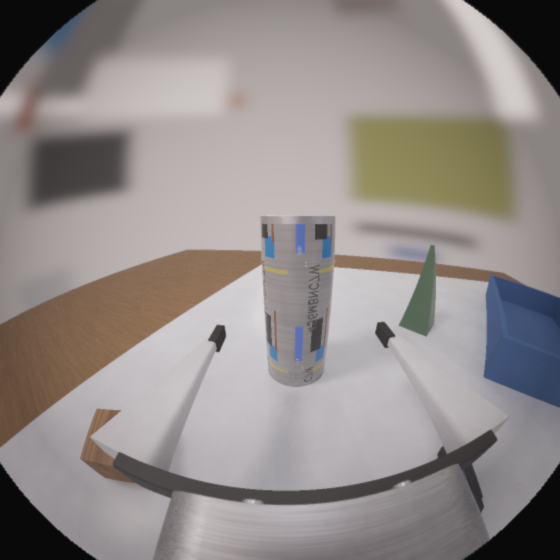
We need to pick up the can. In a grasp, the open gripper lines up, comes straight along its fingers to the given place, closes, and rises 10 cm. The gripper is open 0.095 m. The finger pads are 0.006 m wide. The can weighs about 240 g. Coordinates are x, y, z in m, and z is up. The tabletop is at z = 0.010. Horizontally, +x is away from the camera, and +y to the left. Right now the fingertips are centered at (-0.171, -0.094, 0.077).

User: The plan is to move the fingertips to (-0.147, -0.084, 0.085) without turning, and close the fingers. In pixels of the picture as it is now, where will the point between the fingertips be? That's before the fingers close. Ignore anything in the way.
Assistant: (285, 303)

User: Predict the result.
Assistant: It slips out as the fingers close.
